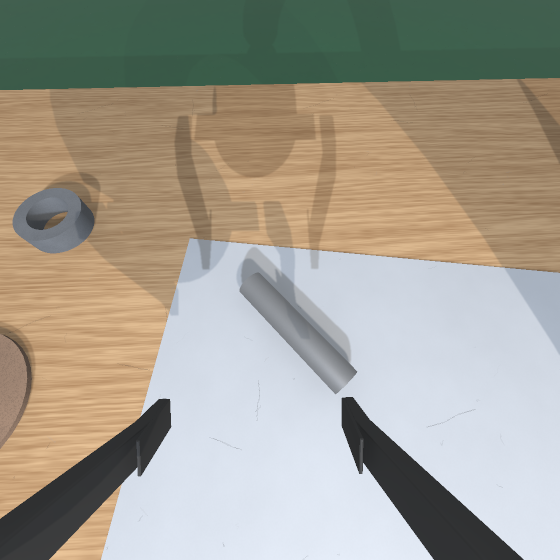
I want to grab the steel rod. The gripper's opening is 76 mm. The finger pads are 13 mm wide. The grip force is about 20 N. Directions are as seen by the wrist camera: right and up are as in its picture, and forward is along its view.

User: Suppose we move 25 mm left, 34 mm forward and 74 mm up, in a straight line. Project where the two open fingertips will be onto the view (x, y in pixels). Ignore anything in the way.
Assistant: (148, 254) and (284, 253)

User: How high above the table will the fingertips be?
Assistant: 67 mm

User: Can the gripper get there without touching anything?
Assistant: Yes

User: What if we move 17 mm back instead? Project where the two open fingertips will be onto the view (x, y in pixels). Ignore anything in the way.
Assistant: (154, 433) and (350, 431)
